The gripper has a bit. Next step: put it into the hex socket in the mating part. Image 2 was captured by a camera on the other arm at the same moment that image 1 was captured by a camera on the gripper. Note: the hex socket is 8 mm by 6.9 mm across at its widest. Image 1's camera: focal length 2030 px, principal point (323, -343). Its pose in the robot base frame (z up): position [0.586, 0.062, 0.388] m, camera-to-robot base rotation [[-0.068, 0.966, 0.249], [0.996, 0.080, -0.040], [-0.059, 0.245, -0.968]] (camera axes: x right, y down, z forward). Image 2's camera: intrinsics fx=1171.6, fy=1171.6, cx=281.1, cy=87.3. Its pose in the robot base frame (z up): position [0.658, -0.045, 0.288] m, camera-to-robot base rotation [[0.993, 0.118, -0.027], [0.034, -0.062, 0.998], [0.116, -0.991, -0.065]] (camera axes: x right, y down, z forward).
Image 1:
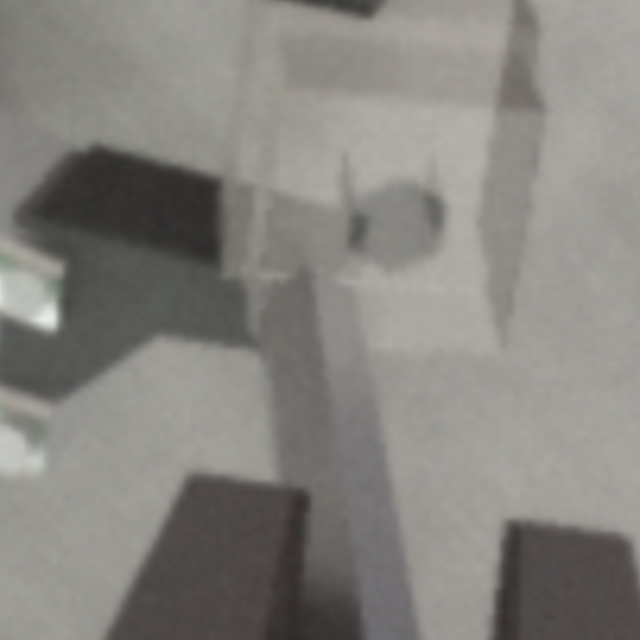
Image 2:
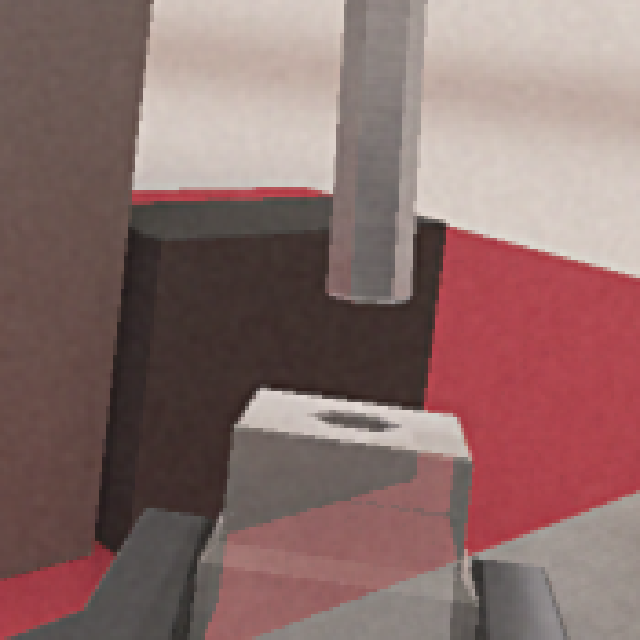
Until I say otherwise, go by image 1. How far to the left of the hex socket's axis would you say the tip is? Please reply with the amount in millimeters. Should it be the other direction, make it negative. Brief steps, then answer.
Tip at (307, 312), hex socket at (397, 228)
Gap along the axis ≈ 12.3 mm
Pushed straight in, it lands at (295, 219)
Its miss has a component of 99.7 px to the left
Scale that way ≈ 13.32 px/mm
Offset = 99.7 / 13.32 = 7.5 mm
=> 7.5
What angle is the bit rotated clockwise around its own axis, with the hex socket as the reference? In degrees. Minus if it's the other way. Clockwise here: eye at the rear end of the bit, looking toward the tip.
-4
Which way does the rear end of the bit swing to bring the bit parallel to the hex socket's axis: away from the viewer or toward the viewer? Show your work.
If it were straight, the bit would be seen about 33° from end-on
It's seen about 30° from end-on
Its rear end leans 33 - 30 = 3° toward the viewer, so its tip points away from the viewer
=> away
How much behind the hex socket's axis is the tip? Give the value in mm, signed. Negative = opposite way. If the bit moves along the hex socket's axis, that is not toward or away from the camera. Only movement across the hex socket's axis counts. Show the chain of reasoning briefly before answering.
Image 1: tip at (307, 312), hex socket at (397, 228)
Image 2: tip at (368, 298), hex socket at (355, 420)
Let g be the gap along the axis, d the offset away from image 1's camera, and s the offset to the right in image 1
s ≈ -7.5 mm
In image 1 it looks 4.1 mm out along the axis: 0.52 g + 0.85 d + 0.04 s = 4.1
In image 2 it looks 10.6 mm out along the axis: 0.98 g + 0.06 d + 0.18 s = 10.6
Solving: g = 12.3 mm, d = -2.4 mm
=> -2.4
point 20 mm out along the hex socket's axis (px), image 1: (434, 387)
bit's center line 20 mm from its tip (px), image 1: (331, 485)
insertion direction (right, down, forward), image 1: [-0.08, -0.25, 0.96]
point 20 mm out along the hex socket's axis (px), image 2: (379, 211)
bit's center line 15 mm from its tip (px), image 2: (378, 131)
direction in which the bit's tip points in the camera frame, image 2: [-0.06, 1.00, -0.07]
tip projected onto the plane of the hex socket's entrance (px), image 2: (352, 437)
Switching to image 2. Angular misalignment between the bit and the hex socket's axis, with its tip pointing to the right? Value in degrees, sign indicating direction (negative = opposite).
3
